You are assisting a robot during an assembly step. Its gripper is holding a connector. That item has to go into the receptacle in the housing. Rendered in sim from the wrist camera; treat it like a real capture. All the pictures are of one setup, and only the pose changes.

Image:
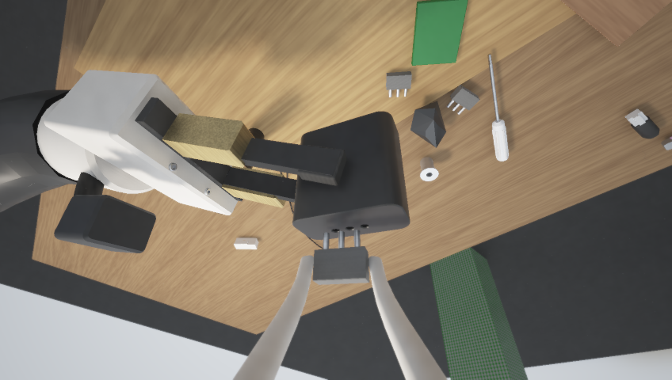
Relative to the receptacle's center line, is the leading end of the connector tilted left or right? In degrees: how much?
0 degrees

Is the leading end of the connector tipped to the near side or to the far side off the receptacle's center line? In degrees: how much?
0 degrees

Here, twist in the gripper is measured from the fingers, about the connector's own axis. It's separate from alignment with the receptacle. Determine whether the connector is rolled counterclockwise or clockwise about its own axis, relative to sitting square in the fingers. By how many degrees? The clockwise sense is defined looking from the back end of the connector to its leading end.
Counterclockwise, 14 degrees

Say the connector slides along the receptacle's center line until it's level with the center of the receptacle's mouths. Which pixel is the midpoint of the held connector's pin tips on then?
(341, 227)

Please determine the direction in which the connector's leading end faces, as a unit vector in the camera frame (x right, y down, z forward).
[0.02, -0.86, 0.51]

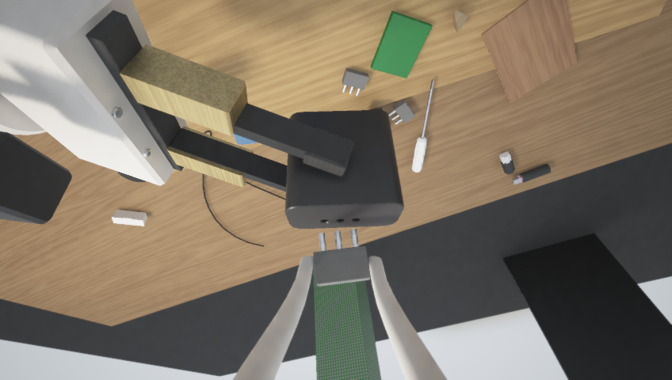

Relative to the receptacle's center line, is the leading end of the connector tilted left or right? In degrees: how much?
Left, 4 degrees

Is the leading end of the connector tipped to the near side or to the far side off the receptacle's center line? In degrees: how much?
Near side, 4 degrees

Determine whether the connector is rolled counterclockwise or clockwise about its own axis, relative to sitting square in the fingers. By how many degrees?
Counterclockwise, 3 degrees

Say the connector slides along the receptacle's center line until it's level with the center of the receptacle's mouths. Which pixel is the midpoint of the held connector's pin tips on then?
(336, 221)

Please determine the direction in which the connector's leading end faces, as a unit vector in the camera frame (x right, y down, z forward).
[-0.11, -0.91, 0.40]

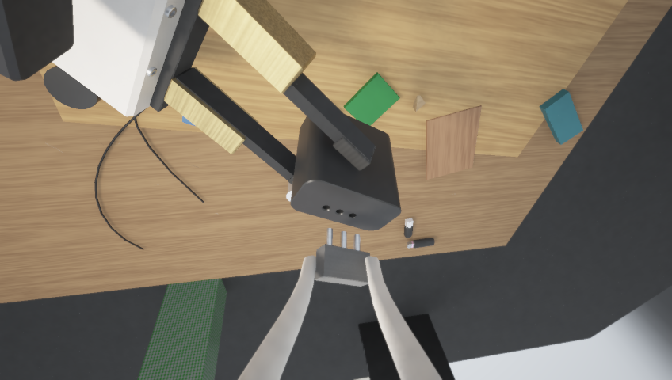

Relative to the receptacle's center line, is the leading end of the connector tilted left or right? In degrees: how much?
Right, 1 degree

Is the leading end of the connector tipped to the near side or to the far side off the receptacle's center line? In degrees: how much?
Near side, 6 degrees

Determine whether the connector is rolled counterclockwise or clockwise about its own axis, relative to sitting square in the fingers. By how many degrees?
Clockwise, 30 degrees

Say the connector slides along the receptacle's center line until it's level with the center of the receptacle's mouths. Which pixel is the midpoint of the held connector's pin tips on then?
(343, 211)

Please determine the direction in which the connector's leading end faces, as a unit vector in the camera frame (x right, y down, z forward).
[0.02, -0.86, 0.51]

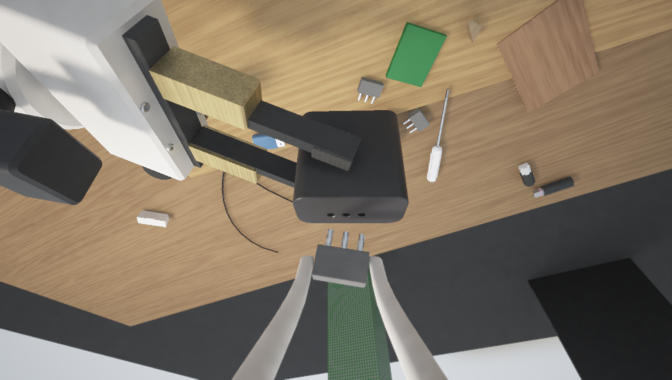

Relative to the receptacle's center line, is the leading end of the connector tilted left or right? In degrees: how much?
Right, 8 degrees

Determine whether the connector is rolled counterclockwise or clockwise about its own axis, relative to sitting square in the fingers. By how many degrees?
0 degrees

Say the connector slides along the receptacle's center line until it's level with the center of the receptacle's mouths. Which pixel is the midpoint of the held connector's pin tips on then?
(346, 215)

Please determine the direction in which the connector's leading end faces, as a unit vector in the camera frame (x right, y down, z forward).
[0.16, -0.85, 0.50]

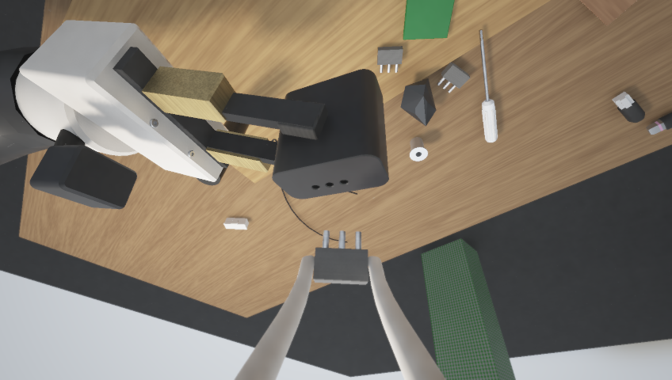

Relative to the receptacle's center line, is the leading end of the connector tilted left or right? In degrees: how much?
Right, 1 degree

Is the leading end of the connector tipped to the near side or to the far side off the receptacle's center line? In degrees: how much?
Near side, 2 degrees

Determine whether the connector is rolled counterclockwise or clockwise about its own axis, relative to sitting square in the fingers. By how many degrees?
0 degrees

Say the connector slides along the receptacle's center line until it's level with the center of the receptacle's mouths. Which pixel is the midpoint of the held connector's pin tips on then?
(343, 192)

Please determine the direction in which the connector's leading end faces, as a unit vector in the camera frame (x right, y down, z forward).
[0.04, -0.89, 0.45]

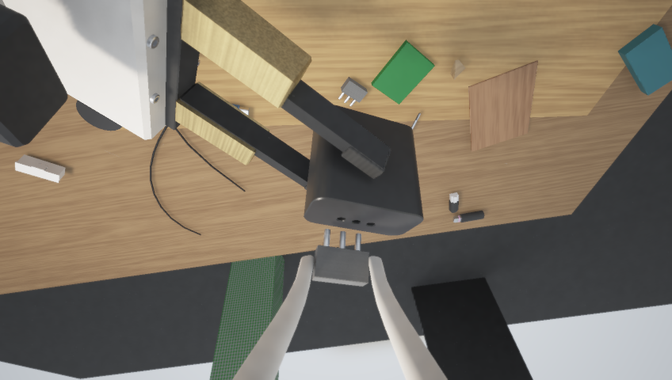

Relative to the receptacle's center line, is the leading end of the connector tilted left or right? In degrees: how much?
Right, 2 degrees

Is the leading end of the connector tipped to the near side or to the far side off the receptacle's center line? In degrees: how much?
Near side, 1 degree

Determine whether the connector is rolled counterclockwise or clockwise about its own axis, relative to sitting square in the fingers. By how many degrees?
Clockwise, 12 degrees

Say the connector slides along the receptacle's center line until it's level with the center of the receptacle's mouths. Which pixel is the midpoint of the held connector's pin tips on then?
(343, 223)

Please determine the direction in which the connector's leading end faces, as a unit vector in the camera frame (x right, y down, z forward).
[0.07, -0.87, 0.48]

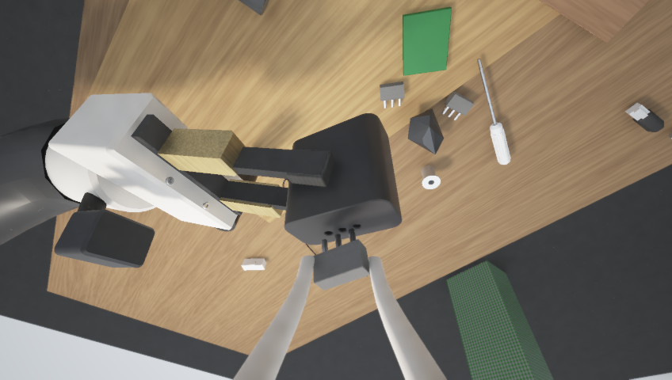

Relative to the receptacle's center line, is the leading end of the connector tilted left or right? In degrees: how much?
Left, 4 degrees

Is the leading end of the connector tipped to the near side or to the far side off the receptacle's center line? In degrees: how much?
Far side, 11 degrees

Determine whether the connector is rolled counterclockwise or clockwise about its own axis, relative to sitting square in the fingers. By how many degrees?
Counterclockwise, 28 degrees

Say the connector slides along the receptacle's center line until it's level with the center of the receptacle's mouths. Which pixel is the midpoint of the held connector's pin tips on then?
(337, 232)

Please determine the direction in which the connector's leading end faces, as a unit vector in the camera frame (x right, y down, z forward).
[-0.08, -0.70, 0.71]

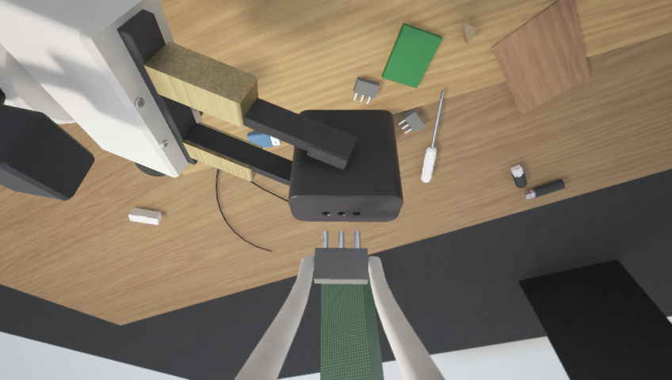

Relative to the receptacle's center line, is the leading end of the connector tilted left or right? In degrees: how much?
0 degrees

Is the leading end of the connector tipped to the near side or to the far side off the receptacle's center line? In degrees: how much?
0 degrees

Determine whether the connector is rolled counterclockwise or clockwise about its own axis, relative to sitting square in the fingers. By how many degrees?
0 degrees

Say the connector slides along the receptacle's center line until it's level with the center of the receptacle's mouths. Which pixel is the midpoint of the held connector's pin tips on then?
(341, 214)

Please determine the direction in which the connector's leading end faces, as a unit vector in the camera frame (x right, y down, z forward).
[0.02, -0.86, 0.51]
